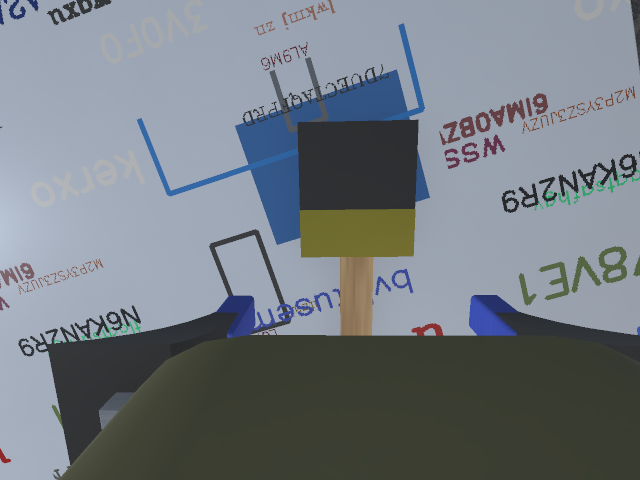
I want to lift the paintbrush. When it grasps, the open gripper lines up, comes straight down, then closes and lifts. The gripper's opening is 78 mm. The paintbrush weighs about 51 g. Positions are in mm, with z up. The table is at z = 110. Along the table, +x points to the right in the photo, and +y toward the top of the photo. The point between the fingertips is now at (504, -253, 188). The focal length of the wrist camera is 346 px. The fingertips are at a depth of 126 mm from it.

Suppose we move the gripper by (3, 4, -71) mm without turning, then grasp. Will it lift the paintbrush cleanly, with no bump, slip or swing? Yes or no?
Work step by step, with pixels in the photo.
Open fingertips: (287, 253) and (426, 252)
Their height above the table: 7 mm
Way in: clear.
The fingers overlap it by 6 mm from their tips.
Width at the pads: 60 mm
Once gripped, the pads press on it head-on.
Weight: about 51 g
Center of mass: (356, 241), 6 mm horizontally from the middle of where it's gripped
The pads can hold that.
Answer: Yes

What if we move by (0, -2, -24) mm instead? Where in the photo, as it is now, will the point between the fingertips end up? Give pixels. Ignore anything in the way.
(356, 293)

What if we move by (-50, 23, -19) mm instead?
(235, 238)

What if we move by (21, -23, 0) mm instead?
(415, 369)

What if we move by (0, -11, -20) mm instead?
(356, 316)
